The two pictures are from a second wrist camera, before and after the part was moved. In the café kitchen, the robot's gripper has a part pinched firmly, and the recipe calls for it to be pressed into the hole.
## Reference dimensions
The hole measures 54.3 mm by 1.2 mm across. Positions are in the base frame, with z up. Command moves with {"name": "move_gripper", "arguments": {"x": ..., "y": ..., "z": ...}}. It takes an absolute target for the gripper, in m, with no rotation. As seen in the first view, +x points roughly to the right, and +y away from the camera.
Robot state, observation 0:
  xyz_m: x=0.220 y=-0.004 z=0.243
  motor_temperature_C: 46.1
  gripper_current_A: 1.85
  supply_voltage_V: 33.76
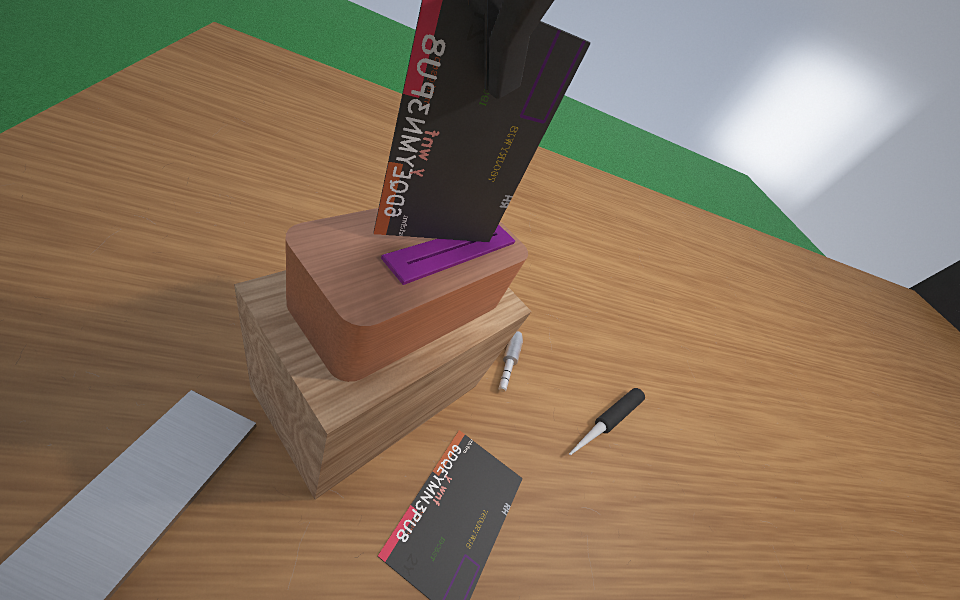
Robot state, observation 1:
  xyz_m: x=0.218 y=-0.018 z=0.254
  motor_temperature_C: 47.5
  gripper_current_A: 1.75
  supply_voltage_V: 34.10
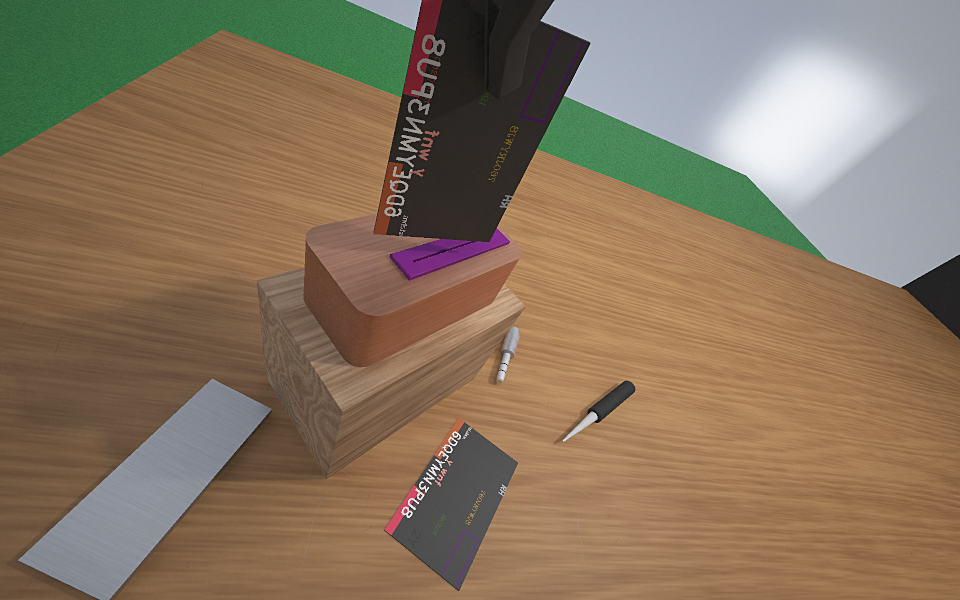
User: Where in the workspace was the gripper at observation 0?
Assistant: x=0.220 y=-0.004 z=0.243
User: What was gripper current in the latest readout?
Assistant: 1.75 A
